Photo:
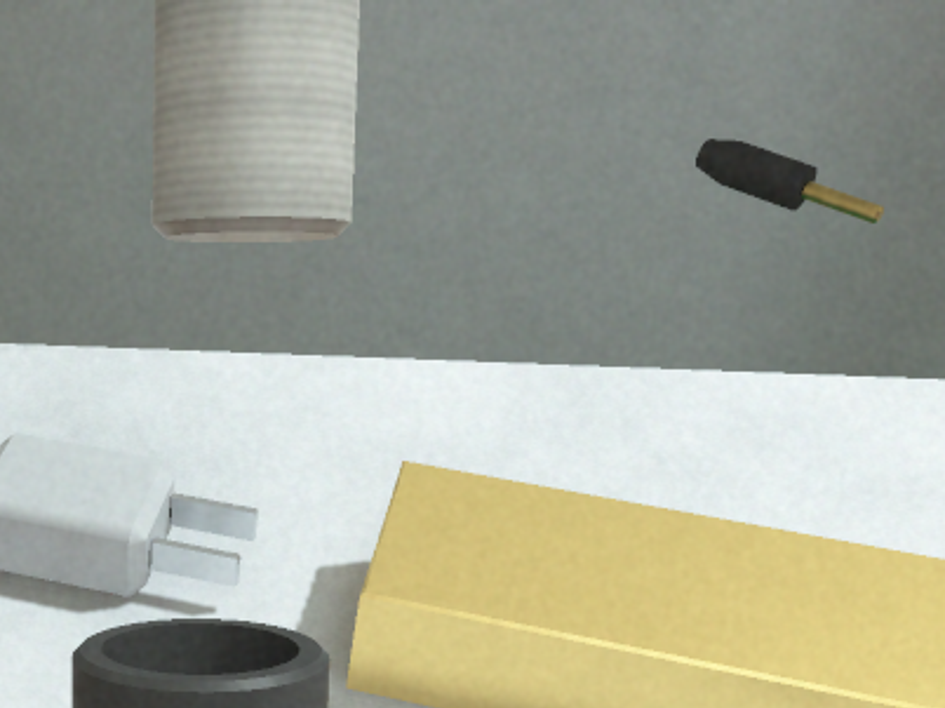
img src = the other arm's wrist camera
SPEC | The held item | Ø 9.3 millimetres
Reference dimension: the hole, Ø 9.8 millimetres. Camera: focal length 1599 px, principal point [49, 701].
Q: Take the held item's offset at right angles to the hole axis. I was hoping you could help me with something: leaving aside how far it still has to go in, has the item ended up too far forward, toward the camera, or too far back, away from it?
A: back
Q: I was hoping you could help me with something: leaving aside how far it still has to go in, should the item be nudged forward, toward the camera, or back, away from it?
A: forward
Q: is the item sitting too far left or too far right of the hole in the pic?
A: too far right
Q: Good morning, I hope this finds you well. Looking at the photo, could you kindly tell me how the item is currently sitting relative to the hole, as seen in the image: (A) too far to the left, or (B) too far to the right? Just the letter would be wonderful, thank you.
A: B
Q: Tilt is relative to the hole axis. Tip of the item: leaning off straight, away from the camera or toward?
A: Toward
